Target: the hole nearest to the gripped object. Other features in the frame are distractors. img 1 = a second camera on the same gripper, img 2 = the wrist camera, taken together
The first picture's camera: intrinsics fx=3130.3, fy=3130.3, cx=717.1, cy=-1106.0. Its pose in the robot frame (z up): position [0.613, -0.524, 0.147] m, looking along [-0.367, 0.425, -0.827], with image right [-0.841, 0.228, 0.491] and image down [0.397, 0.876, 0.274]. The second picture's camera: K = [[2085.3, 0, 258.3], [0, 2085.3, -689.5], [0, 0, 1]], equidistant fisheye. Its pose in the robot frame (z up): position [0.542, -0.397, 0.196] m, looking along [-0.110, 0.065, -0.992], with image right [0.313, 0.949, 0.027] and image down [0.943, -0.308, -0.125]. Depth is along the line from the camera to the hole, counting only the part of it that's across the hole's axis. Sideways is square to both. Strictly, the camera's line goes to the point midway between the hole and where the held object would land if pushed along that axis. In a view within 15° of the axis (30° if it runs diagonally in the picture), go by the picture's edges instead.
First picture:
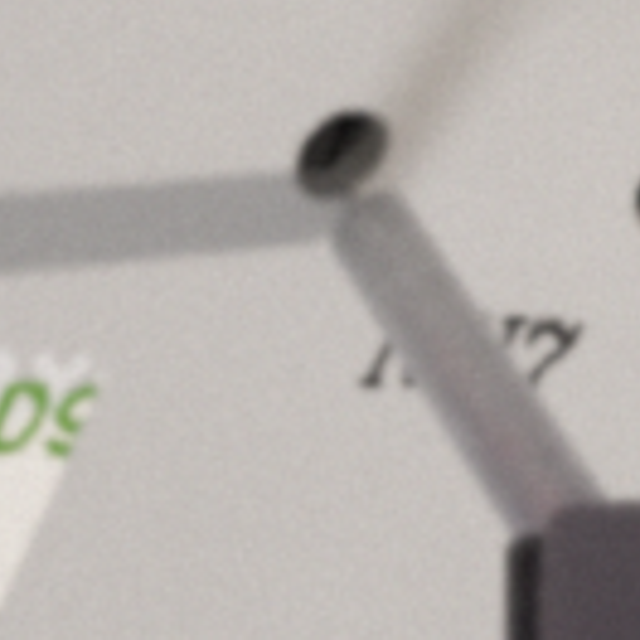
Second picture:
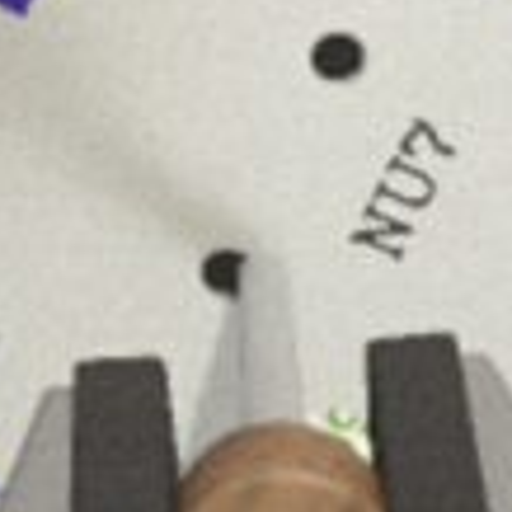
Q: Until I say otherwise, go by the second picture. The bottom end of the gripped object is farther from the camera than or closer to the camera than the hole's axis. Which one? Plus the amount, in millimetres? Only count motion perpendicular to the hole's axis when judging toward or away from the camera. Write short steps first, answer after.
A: The second picture: leading end at [264, 274], hole at [226, 276]
The first picture: leading end at [367, 224], hole at [342, 153]
Let g be the gap along the axis, d the offset away from the second picture's camera, and s the offset to the right in the second picture
s ≈ 3.1 mm
In the second picture it looks 0.0 mm out along the axis: 0.33 g + 0.94 d - 0.03 s = 0.0
In the first picture it looks 3.3 mm out along the axis: 0.7 g - 0.28 d + 0.66 s = 3.3
Solving: g = 1.6 mm, d = -0.5 mm
Answer: Closer, 0.5 mm
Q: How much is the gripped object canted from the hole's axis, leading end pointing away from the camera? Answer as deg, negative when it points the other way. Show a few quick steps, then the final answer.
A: If it were straight, the gripped object would be seen about 19° from end-on
It's seen about 19° from end-on
Its rear end leans 19 - 19 = 0°
Answer: 0
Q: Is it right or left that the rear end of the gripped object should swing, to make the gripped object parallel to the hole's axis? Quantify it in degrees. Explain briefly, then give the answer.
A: Leading end at [264, 274]
30 mm back along its center line: [273, 416]
If it were straight, that would be at [277, 419]
The difference has a component of 4.5 px left
At about 15.25 px/mm, that's 4.5 / 15.25 = 0.3 mm
Its rear end leans asin(0.3 / 30) = 1° that way, so its leading end points right
Answer: Right, 1°
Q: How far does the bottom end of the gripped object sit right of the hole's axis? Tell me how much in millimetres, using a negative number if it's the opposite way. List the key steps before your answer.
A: Leading end at [264, 274], hole at [226, 276]
Gap along the axis ≈ 1.6 mm
Pushed straight in, it lands at [263, 268]
Its miss has a component of 38.1 px right
Scale that way ≈ 12.49 px/mm
Offset = 38.1 / 12.49 = 3.1 mm
Answer: +3.1
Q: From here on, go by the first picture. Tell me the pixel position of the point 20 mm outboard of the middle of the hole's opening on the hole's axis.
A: [528, 443]
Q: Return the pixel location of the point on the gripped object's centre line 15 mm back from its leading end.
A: [508, 437]
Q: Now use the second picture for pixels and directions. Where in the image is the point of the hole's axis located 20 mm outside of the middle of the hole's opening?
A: [229, 365]
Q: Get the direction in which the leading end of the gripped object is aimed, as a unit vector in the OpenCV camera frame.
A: [-0.02, 0.13, 0.99]
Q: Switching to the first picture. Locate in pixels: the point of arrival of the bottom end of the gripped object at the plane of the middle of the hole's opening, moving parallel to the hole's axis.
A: [354, 202]
